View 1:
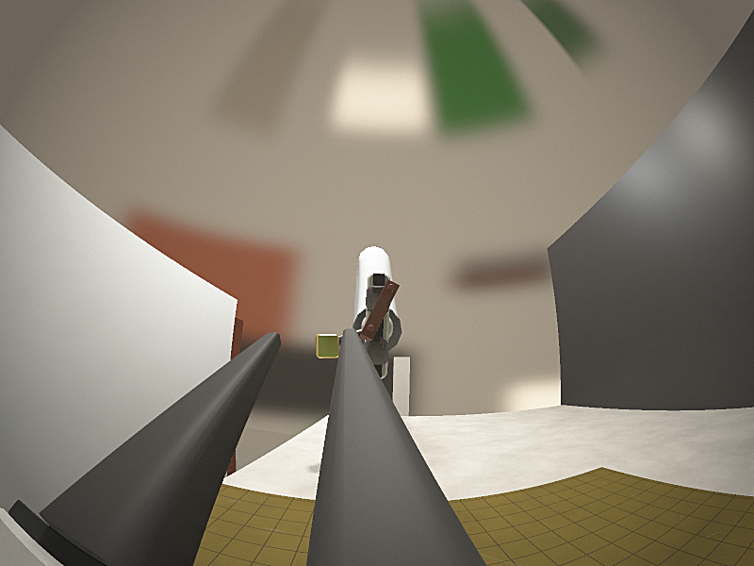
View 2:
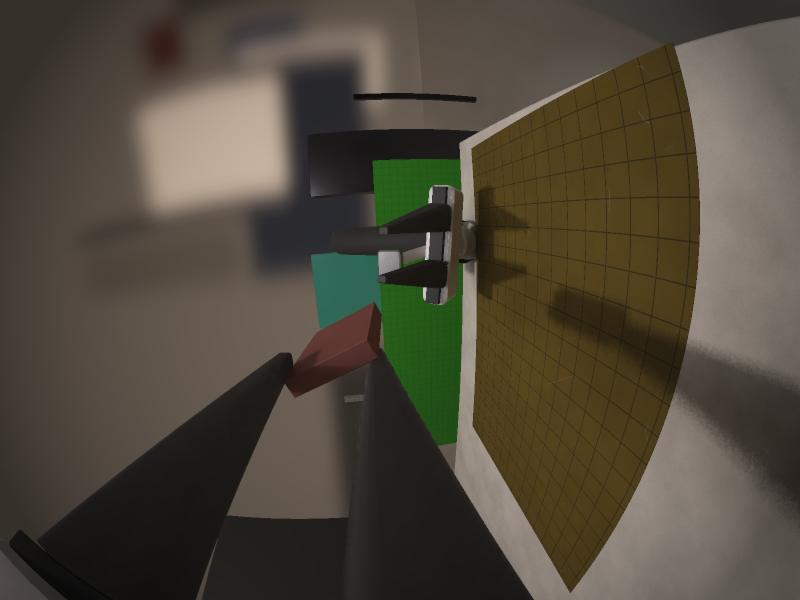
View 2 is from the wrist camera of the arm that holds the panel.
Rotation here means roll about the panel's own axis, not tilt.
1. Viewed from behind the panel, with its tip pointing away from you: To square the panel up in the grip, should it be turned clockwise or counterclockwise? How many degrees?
clockwise, 24°
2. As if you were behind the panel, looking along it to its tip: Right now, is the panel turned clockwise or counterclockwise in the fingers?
counterclockwise
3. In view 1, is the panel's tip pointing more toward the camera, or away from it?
toward
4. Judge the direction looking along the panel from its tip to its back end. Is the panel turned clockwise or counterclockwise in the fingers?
clockwise
